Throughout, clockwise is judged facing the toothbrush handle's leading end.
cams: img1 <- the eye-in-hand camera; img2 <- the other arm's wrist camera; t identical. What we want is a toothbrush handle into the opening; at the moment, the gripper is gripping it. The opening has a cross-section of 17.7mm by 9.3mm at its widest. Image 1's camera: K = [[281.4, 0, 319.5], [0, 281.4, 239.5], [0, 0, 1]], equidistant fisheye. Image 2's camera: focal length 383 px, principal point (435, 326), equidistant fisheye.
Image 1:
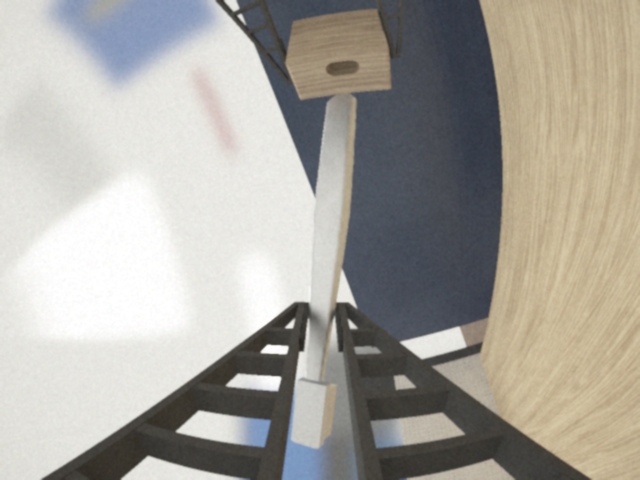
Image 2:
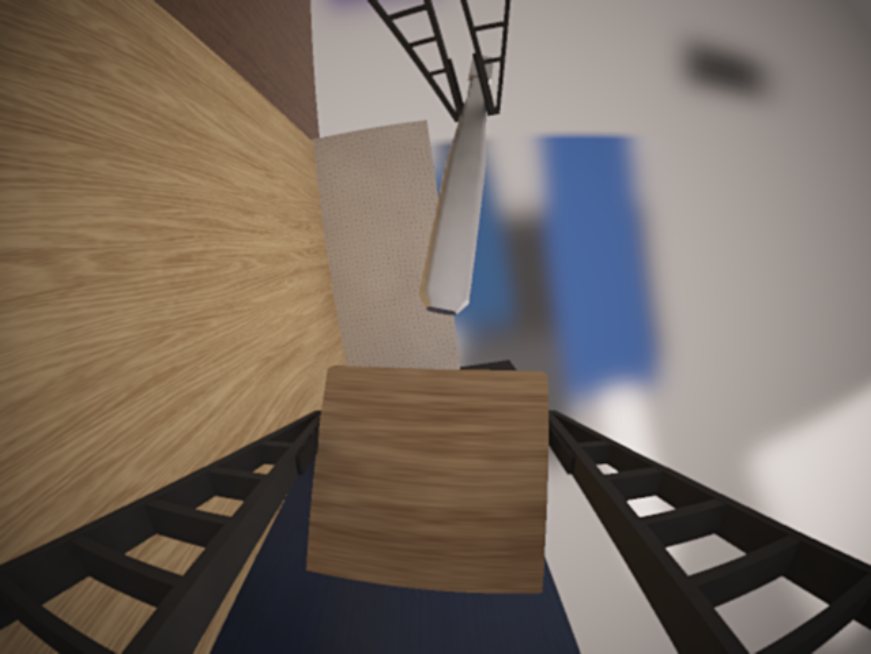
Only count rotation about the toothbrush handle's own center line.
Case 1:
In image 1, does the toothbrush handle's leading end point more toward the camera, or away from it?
away
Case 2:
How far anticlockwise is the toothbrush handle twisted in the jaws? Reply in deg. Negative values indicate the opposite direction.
-24.3
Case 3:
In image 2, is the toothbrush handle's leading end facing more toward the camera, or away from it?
toward
